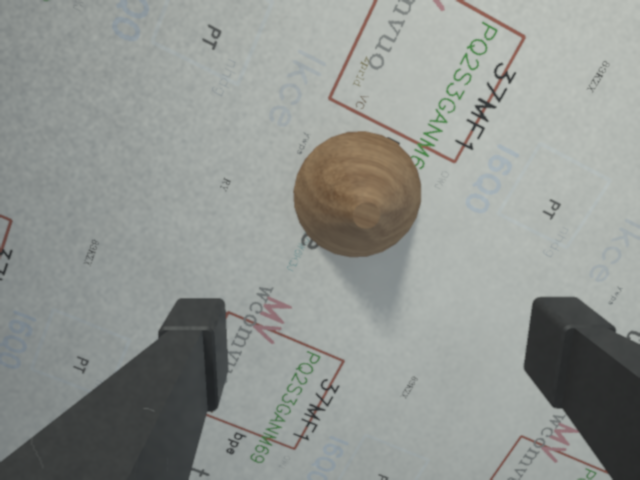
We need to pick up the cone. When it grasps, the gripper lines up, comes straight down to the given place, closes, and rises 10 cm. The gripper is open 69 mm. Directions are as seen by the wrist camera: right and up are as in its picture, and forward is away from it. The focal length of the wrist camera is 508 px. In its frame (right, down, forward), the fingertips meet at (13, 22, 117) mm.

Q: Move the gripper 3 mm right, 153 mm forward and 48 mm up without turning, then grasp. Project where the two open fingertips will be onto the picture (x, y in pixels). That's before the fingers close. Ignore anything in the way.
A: (285, 191) and (415, 191)

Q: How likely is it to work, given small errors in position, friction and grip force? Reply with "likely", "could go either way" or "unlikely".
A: could go either way
